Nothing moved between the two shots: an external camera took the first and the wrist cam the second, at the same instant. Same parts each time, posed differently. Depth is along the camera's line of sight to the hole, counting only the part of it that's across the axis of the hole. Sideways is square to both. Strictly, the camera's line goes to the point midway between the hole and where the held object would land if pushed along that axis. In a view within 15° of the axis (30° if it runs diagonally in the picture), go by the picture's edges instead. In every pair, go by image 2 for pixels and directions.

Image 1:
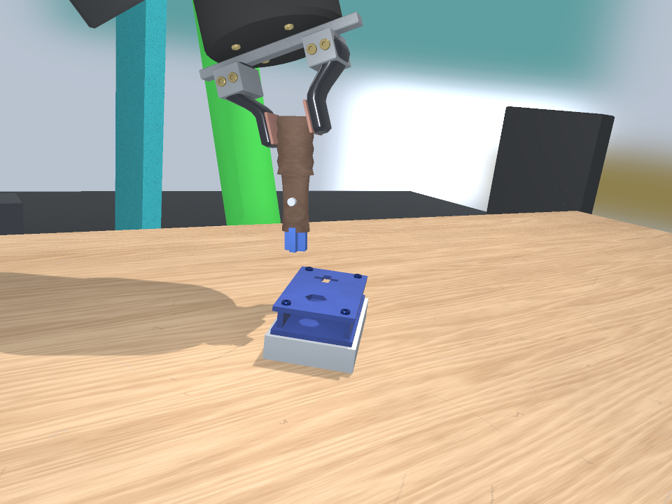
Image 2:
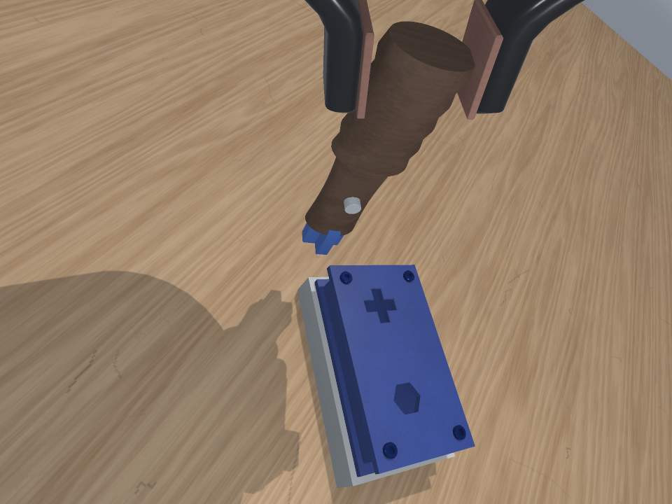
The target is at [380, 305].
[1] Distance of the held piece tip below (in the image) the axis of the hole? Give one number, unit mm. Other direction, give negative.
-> -33
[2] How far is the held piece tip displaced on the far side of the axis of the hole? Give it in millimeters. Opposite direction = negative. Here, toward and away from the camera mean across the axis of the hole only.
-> -5
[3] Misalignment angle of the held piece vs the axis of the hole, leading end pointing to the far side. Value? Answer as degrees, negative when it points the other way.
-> 4
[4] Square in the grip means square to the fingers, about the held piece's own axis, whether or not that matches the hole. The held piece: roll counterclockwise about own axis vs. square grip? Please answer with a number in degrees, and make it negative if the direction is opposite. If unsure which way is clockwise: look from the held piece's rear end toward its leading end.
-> 3
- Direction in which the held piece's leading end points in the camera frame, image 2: [-0.33, 0.48, 0.81]

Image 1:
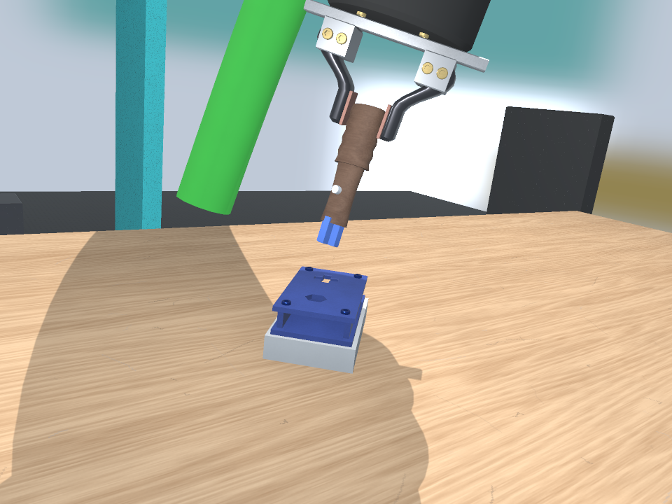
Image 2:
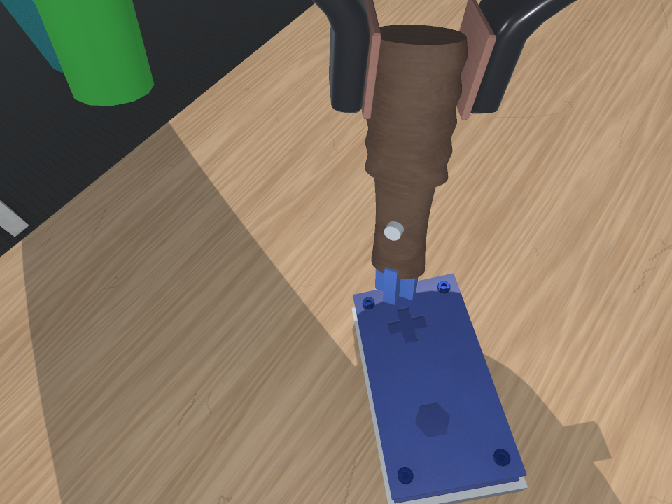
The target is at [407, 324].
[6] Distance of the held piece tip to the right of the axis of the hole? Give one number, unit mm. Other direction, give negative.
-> -3
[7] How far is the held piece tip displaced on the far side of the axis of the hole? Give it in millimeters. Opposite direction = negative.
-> 4
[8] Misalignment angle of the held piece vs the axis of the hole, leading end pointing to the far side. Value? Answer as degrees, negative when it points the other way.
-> -14
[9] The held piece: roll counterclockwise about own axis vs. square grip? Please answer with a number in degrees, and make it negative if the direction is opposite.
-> -29
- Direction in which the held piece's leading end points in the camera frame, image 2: [0.03, 0.74, 0.67]

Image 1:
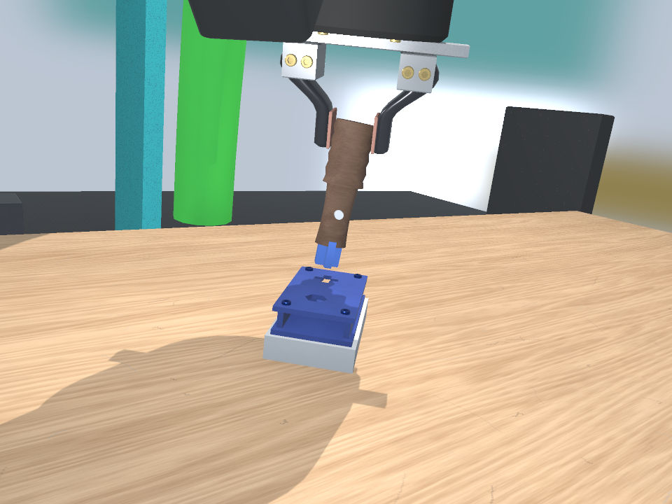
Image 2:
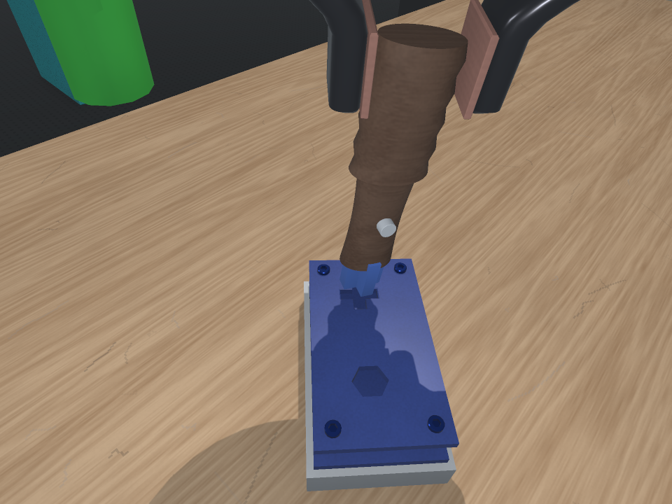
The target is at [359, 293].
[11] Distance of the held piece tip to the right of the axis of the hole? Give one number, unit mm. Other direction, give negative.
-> 0
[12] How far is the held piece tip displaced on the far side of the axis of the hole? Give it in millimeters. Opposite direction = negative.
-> -2
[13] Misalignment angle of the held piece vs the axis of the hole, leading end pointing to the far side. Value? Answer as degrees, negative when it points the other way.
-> -1
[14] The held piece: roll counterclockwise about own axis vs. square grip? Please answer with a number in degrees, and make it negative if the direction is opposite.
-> 16
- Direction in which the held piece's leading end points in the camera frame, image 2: [-0.13, 0.70, 0.70]

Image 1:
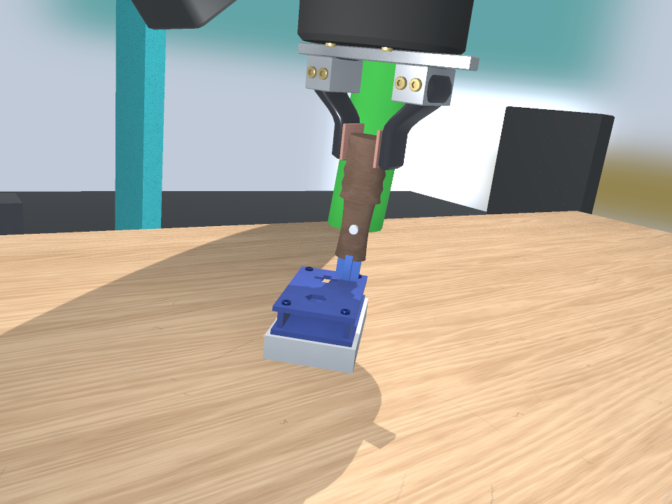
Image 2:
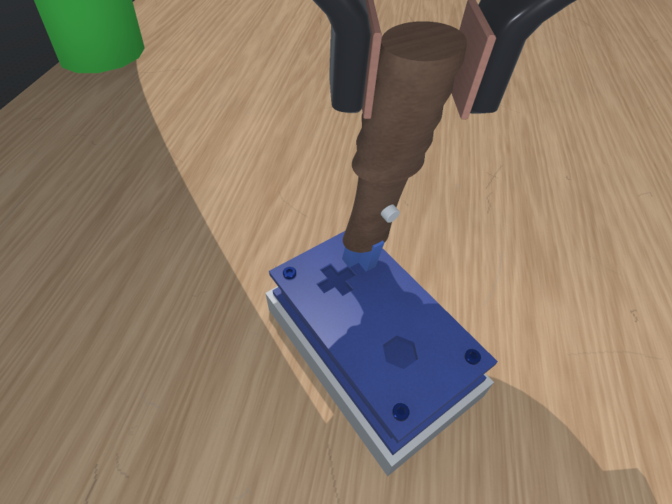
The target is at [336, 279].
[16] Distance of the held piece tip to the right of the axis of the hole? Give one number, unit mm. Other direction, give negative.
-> 8
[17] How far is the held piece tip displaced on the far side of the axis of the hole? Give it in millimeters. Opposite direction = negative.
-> 8
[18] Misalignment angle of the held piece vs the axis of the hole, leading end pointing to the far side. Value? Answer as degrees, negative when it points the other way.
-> 4
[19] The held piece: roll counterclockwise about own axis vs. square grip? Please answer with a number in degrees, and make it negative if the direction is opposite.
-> 31
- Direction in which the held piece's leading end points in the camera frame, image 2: [-0.12, 0.57, 0.81]

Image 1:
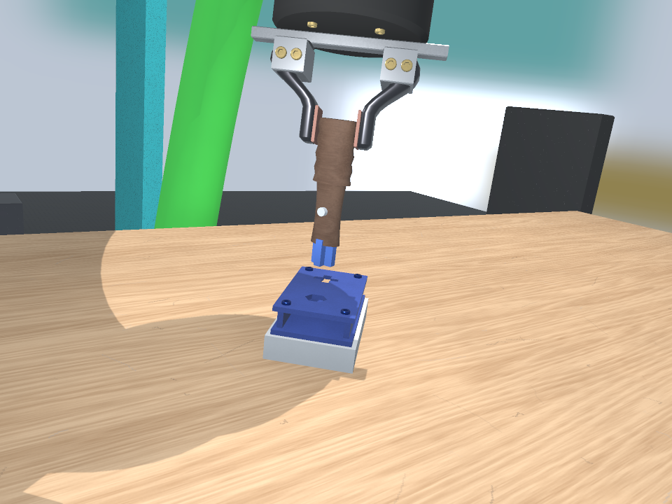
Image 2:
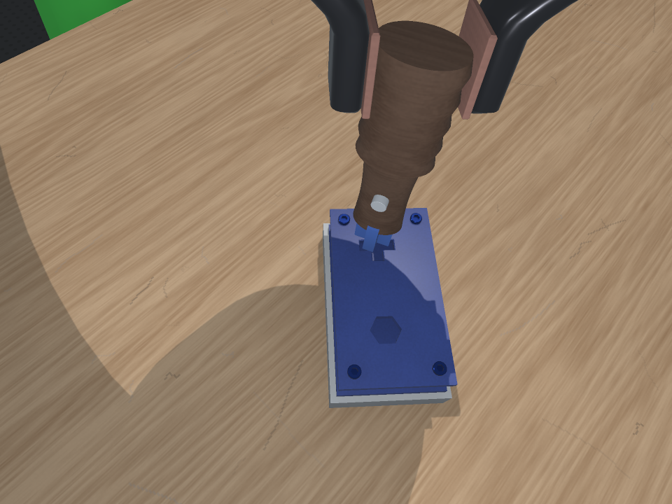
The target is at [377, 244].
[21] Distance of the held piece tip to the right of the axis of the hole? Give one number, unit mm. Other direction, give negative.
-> -2
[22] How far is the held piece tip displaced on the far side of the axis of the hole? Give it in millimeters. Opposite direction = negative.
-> -2
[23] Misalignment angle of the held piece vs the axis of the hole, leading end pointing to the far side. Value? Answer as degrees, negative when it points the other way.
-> 0
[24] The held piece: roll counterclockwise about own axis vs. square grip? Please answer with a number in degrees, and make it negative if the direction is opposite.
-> -23
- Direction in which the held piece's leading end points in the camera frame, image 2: [-0.06, 0.46, 0.89]
